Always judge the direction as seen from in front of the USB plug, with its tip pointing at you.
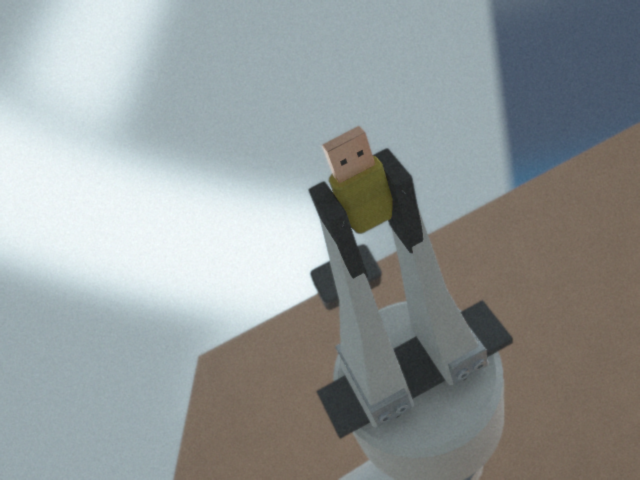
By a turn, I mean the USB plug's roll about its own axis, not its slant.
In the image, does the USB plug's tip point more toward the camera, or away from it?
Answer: toward
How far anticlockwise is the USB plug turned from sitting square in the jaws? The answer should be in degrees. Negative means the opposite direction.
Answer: 0
